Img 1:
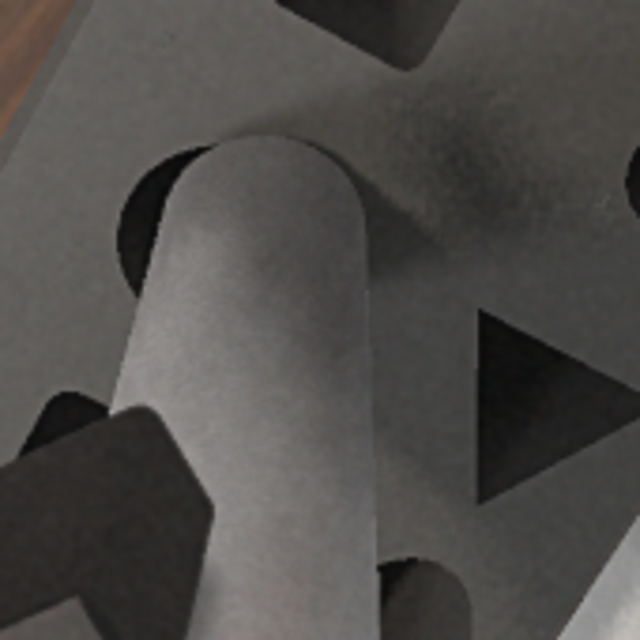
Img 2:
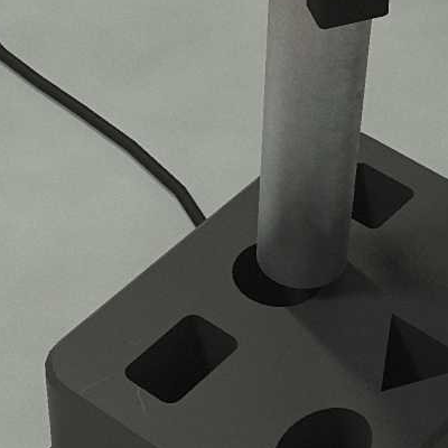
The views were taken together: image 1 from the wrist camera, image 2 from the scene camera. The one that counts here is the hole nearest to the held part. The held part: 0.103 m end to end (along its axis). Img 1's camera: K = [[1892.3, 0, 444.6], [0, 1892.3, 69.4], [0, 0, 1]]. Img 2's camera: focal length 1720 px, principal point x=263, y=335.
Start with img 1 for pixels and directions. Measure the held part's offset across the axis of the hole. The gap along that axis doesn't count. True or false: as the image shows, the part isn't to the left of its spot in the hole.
True
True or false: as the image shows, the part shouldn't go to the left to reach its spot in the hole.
False
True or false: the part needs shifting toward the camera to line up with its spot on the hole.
False
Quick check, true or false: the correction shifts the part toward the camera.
False
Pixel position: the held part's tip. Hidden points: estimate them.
x=264, y=228
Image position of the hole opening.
x=220, y=243
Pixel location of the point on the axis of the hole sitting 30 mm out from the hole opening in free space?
x=198, y=363
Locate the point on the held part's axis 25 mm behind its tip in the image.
x=253, y=326
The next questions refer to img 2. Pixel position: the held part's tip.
x=301, y=258
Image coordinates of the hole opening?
x=278, y=272
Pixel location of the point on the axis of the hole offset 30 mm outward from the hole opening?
x=284, y=175
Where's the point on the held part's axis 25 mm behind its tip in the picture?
x=307, y=177
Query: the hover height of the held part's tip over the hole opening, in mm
3
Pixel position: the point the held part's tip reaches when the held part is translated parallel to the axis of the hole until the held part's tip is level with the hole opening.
x=300, y=267
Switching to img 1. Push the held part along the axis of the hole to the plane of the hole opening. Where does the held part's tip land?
x=265, y=219
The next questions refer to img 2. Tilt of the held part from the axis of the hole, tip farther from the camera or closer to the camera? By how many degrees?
0°
